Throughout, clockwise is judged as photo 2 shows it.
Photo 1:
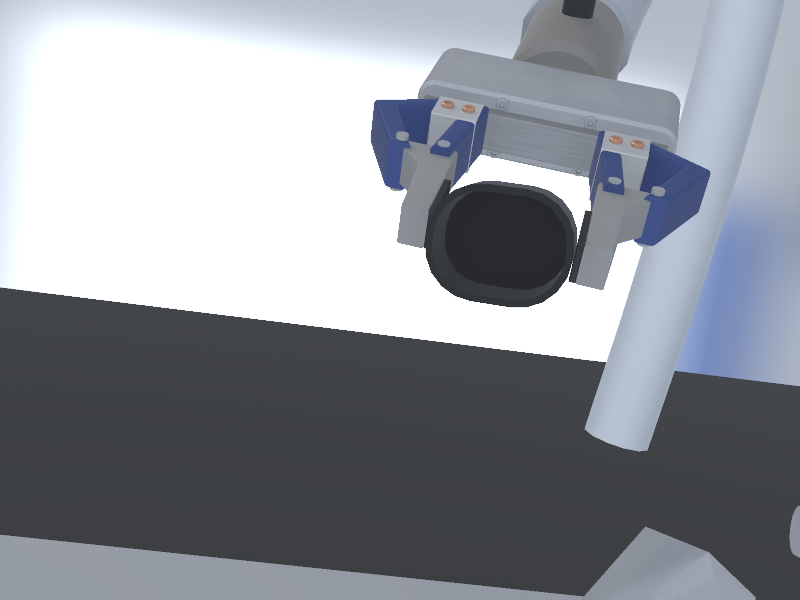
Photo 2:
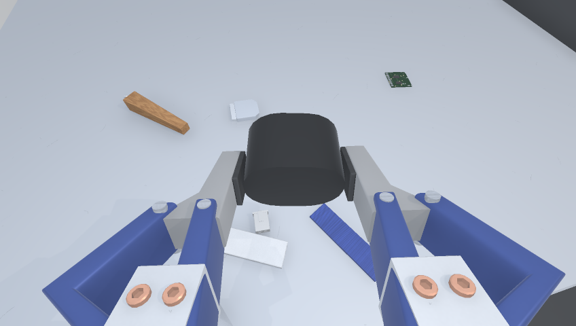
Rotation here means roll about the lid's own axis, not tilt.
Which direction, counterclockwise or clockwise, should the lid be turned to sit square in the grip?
Counterclockwise
